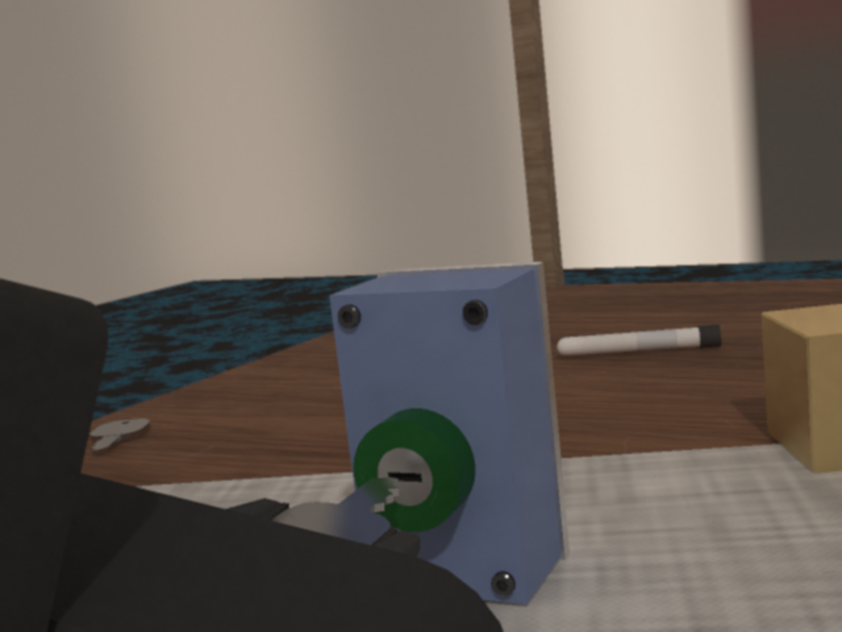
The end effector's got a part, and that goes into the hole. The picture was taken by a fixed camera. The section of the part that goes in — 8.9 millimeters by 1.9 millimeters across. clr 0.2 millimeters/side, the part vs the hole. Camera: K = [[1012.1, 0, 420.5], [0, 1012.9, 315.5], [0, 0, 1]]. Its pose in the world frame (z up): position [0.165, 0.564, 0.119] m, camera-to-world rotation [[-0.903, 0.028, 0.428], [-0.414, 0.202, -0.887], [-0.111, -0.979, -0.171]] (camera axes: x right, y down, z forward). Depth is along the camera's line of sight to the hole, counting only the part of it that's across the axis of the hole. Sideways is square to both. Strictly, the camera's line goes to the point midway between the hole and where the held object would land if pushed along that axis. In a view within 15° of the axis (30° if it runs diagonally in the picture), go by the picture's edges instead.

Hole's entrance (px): [404, 477]
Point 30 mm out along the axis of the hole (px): [346, 523]
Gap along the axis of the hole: 6.3 mm
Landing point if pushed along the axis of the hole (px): [404, 472]

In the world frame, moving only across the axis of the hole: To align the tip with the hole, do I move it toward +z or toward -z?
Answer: -z

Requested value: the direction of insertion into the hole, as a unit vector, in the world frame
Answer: [0.00, -1.00, 0.00]

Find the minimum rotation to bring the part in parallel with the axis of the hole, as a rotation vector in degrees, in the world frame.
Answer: [0, 0, 0]

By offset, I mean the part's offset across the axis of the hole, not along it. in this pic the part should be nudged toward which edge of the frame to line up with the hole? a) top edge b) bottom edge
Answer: b

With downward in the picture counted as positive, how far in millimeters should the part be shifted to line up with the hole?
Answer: +0.9 mm

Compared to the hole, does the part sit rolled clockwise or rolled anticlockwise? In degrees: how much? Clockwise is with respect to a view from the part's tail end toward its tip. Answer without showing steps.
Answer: 9° clockwise

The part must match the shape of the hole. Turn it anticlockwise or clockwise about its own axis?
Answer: Anticlockwise

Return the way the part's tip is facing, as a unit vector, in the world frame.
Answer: [0.00, -1.00, 0.00]
